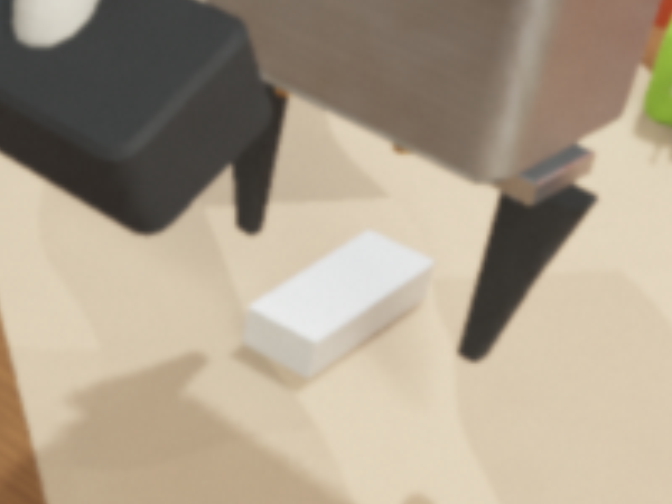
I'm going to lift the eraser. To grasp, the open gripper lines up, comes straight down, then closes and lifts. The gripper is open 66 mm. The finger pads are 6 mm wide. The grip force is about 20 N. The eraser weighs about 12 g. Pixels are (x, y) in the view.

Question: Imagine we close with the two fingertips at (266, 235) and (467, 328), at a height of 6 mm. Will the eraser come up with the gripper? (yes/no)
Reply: yes
